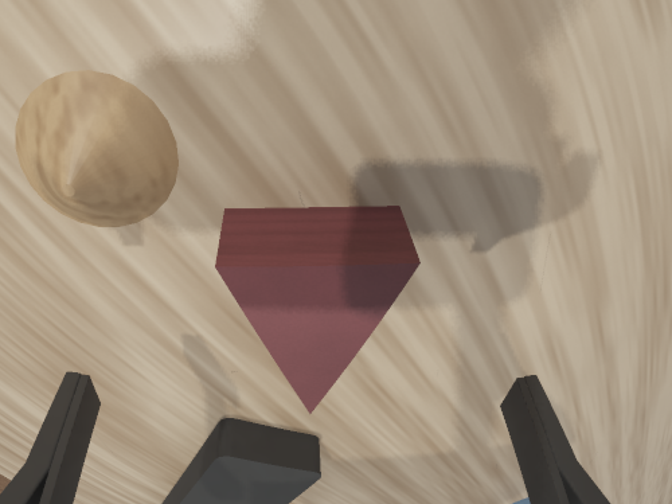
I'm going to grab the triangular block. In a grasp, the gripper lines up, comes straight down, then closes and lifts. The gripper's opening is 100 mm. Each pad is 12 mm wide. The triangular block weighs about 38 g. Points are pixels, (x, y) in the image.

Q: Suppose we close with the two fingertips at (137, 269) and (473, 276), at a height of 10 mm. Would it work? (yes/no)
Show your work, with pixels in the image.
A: Way in: clear.
The fingers overlap it by 15 mm from their tips.
Width at the pads: 41 mm
Once gripped, the pads press on it about 20° from head-on.
Weight: about 38 g
Center of mass: (313, 295), 6 mm horizontally from the middle of where it's gripped
The pads can hold that.
Answer: yes
